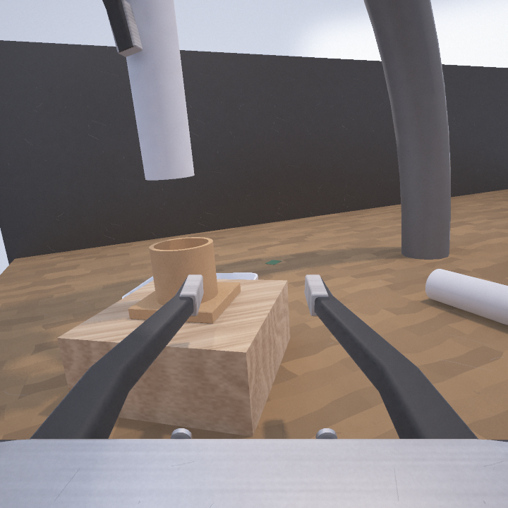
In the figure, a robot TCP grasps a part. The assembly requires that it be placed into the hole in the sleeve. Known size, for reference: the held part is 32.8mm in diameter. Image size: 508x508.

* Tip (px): [170, 177]
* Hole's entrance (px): [181, 243]
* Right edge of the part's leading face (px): [194, 175]
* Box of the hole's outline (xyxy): [153, 237, 208, 250]
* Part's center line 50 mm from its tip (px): [159, 97]
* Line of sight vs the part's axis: 86°
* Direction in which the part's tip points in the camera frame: [0.07, 0.95, 0.30]
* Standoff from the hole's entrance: 46 mm
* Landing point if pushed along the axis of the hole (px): [178, 242]
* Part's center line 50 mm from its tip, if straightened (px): [160, 98]

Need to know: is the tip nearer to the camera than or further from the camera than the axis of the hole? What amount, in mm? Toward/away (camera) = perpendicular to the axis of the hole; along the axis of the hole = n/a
Can't tell exactly from this view: somewhere between 6 mm nearer and 9 mm further. I'd look again from closer, or from another side.

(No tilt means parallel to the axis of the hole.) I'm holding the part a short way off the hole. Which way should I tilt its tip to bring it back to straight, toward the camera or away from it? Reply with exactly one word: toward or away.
toward

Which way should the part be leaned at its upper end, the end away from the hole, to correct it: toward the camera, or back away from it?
Back away from it
